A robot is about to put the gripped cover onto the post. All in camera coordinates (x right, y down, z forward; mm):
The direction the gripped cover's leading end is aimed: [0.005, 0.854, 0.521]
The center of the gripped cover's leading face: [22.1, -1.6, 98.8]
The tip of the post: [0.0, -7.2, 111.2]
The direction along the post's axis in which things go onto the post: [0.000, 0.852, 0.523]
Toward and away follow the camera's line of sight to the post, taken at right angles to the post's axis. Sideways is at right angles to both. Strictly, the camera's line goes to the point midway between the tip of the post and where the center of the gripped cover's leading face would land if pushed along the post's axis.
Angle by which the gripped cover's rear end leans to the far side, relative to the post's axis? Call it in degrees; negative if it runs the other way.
0
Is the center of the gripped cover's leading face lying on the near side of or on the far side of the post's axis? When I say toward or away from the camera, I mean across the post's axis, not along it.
near side
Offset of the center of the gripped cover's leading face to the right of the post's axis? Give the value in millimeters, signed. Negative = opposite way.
23.6
